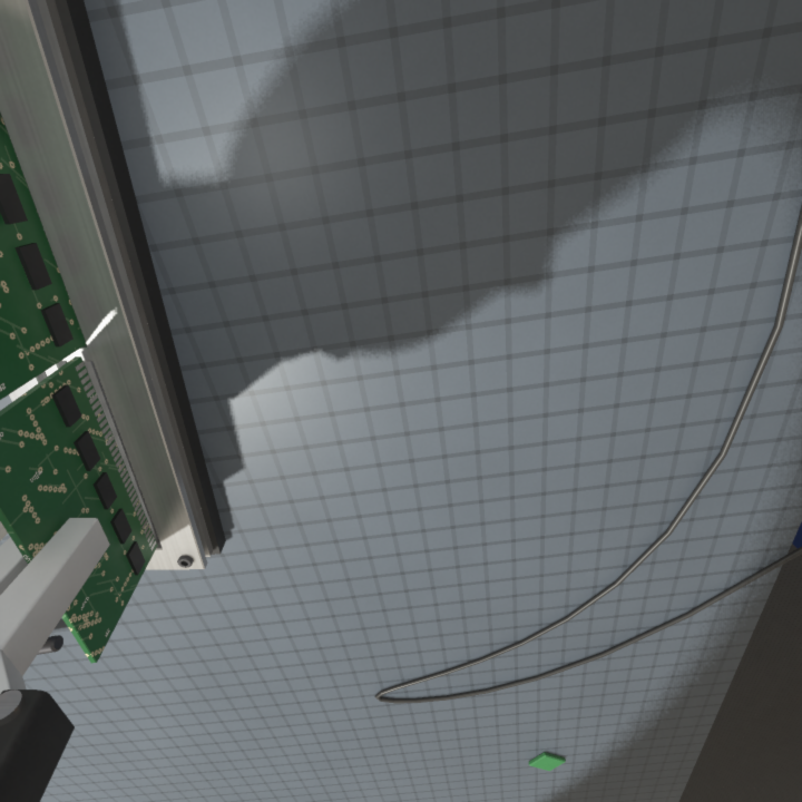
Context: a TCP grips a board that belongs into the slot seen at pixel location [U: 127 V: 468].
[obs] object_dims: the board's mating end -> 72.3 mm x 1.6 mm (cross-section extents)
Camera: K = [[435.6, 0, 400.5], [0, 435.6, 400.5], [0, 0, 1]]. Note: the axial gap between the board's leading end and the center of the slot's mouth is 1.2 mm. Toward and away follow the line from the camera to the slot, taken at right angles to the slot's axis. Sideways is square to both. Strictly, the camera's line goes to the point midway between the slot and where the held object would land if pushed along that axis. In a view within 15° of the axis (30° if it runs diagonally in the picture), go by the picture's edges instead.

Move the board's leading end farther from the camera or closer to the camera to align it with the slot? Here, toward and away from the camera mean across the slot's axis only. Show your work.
Leading end at [122, 463], slot at [127, 468]
Gap along the axis ≈ 1.2 mm
Pushed straight in, it lands at [124, 461]
Its miss has a component of 4.8 px closer to the camera
Scale that way ≈ 2.41 px/mm
Offset = 4.8 / 2.41 = 2.0 mm
Answer: farther
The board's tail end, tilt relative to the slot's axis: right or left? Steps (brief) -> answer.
Leading end at [122, 463]
20 mm back along its center line: [86, 510]
If it were straight, that would be at [82, 510]
The difference has a component of 3.0 px right
At about 4.11 px/mm, that's 3.0 / 4.11 = 0.7 mm
Its tail end leans asin(0.7 / 20) = 2° that way, so its leading end points left
Answer: right
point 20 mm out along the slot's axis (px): [89, 514]
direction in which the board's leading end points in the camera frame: [-0.07, -0.50, 0.86]
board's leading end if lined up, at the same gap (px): [125, 470]
